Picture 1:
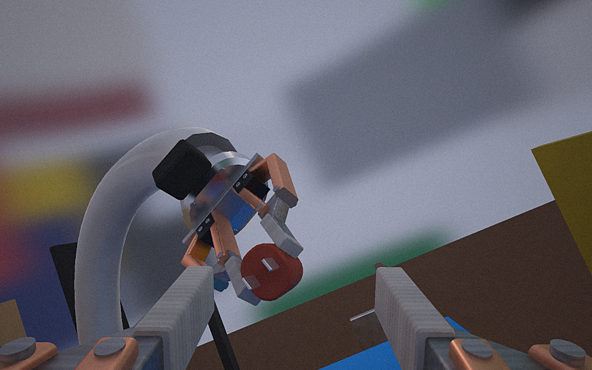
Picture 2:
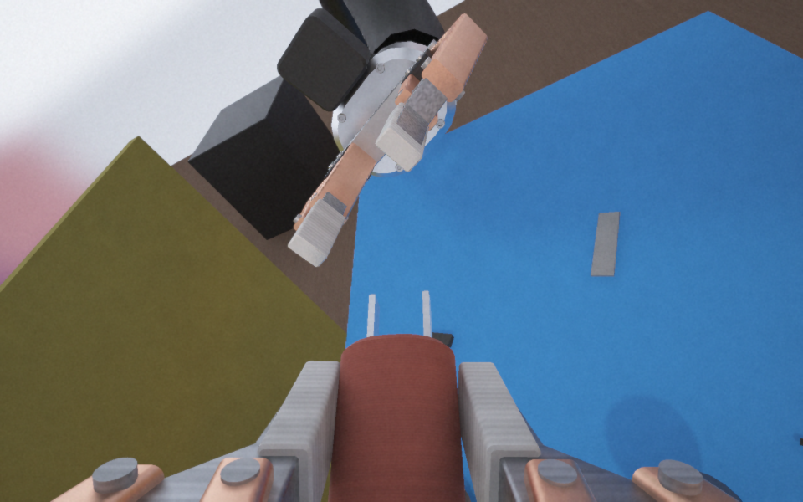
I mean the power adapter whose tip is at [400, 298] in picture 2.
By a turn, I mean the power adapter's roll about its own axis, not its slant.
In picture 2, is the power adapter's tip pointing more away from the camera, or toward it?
away

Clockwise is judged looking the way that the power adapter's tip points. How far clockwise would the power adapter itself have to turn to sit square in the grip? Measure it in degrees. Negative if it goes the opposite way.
8
